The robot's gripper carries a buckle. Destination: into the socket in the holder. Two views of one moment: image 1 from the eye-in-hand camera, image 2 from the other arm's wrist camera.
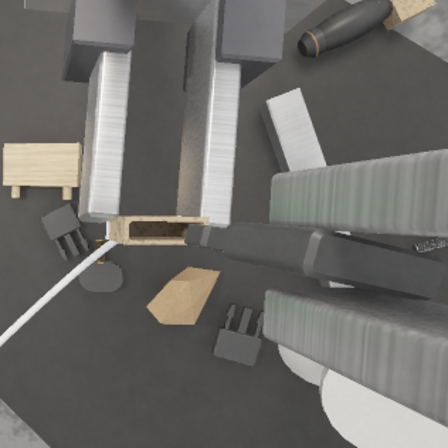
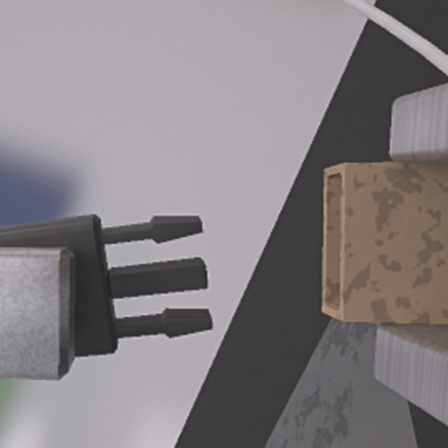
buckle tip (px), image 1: [222, 241]
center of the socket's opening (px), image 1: [166, 230]
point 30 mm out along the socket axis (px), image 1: [210, 236]
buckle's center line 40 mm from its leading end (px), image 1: [367, 265]
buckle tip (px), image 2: [205, 272]
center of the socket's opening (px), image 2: [333, 241]
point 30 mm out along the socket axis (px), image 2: [174, 239]
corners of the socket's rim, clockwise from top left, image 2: [327, 175], [341, 171], [339, 311], [325, 305]
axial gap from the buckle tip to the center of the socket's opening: 23.5 mm
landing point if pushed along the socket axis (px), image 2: [328, 274]
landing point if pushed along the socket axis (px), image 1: [185, 236]
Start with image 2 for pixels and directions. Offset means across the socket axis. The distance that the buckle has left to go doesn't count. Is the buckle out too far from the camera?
Yes
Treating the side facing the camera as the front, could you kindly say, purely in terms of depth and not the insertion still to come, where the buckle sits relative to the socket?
Behind it
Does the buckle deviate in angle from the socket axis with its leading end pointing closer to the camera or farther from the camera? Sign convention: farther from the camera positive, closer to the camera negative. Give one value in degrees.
-2
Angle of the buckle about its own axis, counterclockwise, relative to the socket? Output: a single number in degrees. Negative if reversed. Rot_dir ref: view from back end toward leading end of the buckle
-12
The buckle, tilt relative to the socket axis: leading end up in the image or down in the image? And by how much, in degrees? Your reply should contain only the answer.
up, 8°
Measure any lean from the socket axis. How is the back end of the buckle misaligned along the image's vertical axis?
Tilted down
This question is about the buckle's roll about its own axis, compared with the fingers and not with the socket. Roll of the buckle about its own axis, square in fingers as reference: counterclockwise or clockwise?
clockwise
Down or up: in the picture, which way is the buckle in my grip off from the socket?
down
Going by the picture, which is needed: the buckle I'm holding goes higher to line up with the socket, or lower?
higher
